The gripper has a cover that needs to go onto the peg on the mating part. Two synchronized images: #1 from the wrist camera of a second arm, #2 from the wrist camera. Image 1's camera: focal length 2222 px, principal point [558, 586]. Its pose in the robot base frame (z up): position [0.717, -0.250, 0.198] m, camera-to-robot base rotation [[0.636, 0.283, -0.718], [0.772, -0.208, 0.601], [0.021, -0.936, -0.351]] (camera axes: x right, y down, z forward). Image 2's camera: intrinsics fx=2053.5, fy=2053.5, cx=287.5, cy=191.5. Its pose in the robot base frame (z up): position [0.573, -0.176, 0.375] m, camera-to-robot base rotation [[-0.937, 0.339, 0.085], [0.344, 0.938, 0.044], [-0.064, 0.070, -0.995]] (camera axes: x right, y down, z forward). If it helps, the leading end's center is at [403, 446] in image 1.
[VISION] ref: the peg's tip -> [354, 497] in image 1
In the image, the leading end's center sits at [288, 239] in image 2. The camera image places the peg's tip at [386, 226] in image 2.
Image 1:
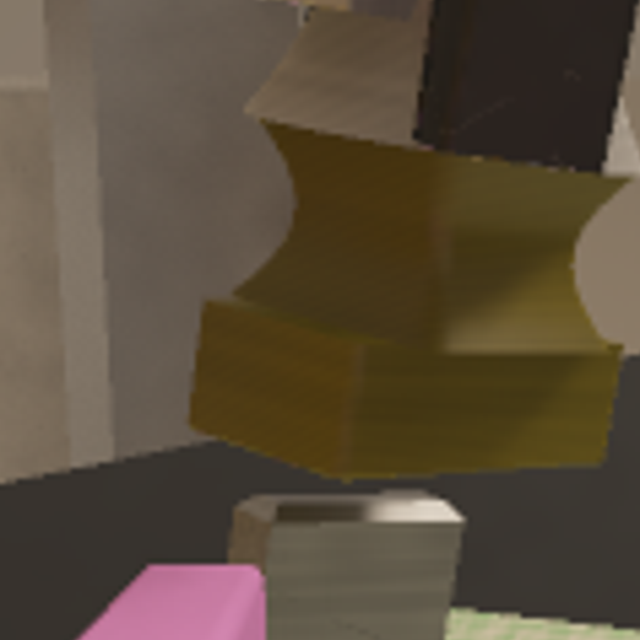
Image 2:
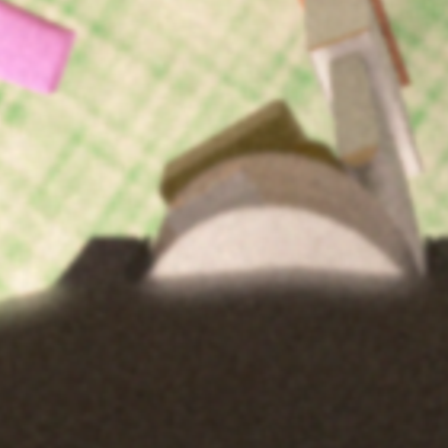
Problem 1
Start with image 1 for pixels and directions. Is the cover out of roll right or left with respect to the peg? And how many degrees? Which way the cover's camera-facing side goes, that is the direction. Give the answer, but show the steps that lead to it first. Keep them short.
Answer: Across its leading end, its midline runs from [327, 421] to [483, 472]
Matched to the peg, that would run from [341, 421] to [469, 473]
So it's rolled about 10° right
=> right, 10 degrees
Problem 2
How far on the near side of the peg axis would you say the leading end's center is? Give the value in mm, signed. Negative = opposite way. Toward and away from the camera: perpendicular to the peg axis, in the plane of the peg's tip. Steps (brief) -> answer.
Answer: Image 1: leading end at [403, 446], peg at [354, 497]
Image 2: leading end at [288, 239], peg at [386, 226]
Let g be the gap along the axis, d the offset away from image 1's camera, and s the offset to the right in image 1
s ≈ 3.0 mm
In image 1 it looks 4.2 mm out along the axis: 0.98 g + 0.21 d = 4.2
In image 2 it looks -10.8 mm across the axis (right is positive): 0.89 d - 0.46 s = -10.8
Solving: g = 6.6 mm, d = -10.6 mm
=> 10.6
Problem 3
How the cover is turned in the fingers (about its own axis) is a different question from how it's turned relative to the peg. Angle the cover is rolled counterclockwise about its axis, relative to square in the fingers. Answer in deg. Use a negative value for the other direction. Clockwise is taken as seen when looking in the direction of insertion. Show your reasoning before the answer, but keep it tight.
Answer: Across its leading end, its midline runs from [327, 421] to [483, 472]
Square in the fingers, that would run from [375, 423] to [433, 471]
So it's rolled about 31° counterclockwise
=> 31
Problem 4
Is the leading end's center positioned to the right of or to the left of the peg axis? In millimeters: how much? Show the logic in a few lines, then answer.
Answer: Leading end at [403, 446], peg at [354, 497]
Gap along the axis ≈ 6.5 mm
Pushed straight on, it lands at [389, 534]
Its miss has a component of 40.4 px right
Scale that way ≈ 13.51 px/mm
Offset = 40.4 / 13.51 = 3.0 mm
=> right, 3.0 mm
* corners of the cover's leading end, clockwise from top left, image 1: [179, 427], [455, 417], [609, 464], [339, 482]
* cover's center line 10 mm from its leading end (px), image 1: [423, 309]
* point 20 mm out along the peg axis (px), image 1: [392, 239]
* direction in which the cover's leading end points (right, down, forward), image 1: [-0.16, 0.96, 0.23]
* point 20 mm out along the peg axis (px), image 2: [395, 276]
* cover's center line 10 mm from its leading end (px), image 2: [288, 265]
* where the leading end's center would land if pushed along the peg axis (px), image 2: [288, 224]
